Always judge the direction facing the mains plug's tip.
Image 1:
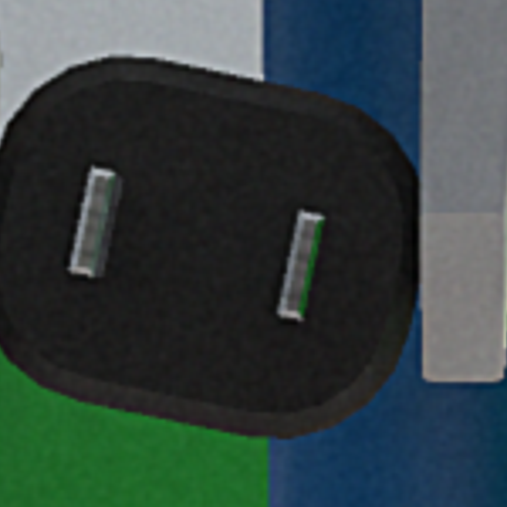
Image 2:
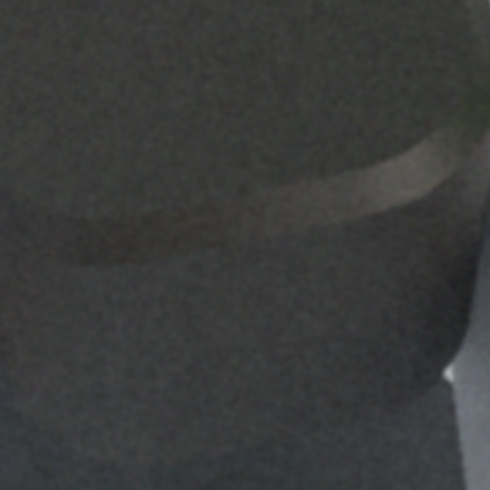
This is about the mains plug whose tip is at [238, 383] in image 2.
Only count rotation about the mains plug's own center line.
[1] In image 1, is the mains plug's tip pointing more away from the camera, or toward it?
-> toward
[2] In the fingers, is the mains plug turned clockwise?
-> yes
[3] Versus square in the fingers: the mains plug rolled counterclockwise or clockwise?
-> clockwise
